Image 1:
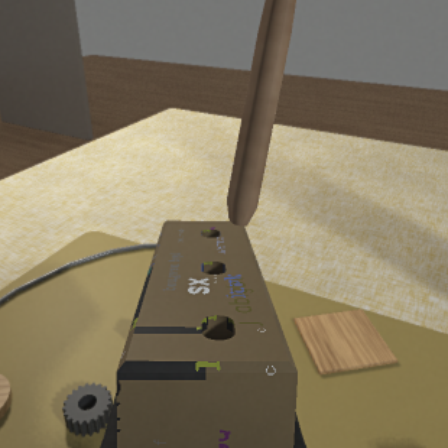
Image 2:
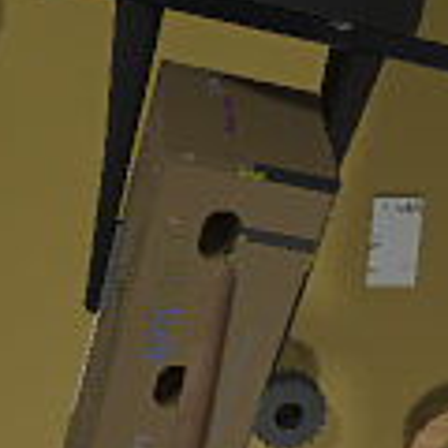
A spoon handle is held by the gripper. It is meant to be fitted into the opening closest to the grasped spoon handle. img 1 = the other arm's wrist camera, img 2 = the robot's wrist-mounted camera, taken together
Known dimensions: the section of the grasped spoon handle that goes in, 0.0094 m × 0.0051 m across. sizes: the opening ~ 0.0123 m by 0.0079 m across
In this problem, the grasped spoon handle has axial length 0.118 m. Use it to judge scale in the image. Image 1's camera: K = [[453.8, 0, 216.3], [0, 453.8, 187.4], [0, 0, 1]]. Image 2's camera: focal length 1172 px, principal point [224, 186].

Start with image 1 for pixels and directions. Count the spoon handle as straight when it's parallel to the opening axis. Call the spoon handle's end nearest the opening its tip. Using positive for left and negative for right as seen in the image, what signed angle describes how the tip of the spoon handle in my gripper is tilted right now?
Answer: 9°

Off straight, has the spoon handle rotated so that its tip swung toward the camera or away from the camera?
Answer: Toward the camera

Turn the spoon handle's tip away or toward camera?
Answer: away

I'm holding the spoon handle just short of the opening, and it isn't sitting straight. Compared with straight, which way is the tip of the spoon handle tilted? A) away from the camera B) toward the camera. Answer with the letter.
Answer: B

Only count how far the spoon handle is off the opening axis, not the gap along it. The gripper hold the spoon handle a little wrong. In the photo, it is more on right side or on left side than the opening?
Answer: Right side

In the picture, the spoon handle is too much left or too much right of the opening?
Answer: Too much right

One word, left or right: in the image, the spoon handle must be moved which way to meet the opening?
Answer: left

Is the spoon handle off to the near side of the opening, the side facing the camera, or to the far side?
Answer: near

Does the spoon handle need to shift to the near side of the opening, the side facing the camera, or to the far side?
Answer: far

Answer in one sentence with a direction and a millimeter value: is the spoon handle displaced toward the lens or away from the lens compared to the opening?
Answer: It is displaced 9.4 mm toward the lens.
